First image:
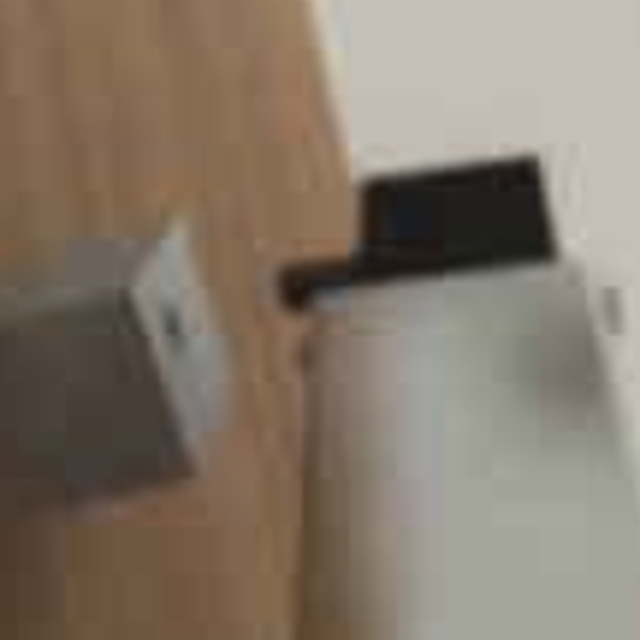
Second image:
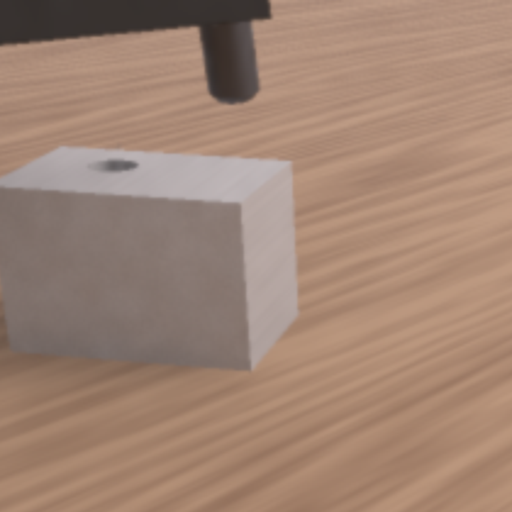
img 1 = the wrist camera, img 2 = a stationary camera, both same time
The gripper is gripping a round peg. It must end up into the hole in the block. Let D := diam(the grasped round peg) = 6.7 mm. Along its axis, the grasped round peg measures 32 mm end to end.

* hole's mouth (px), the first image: (173, 331)
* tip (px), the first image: (279, 290)
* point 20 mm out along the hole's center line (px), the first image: (334, 288)
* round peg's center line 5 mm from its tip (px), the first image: (317, 285)
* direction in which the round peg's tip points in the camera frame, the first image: [-0.99, 0.13, 0.11]
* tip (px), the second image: (235, 98)
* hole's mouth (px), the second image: (112, 165)
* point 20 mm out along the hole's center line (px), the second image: (96, 9)
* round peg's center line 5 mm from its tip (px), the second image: (230, 58)
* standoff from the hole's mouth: 10.5 mm
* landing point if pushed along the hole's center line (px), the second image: (240, 180)
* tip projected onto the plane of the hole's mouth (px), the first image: (204, 310)

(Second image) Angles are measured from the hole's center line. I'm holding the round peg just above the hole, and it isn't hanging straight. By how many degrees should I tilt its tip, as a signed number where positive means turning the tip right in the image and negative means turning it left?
-5°

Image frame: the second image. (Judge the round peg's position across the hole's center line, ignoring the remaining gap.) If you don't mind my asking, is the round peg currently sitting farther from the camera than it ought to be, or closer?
closer

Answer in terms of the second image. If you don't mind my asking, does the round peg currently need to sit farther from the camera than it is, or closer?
farther

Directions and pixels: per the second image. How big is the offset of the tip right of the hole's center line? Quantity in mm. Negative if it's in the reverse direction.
16.7

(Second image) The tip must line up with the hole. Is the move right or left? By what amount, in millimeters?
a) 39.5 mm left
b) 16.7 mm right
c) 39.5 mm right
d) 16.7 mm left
d

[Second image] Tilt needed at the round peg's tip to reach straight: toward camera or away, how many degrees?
Toward, 6°

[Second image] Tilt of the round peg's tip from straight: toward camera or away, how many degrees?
Away, 6°

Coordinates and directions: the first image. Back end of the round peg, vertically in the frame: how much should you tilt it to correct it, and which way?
8°, up

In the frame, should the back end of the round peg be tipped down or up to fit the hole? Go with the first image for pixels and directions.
up
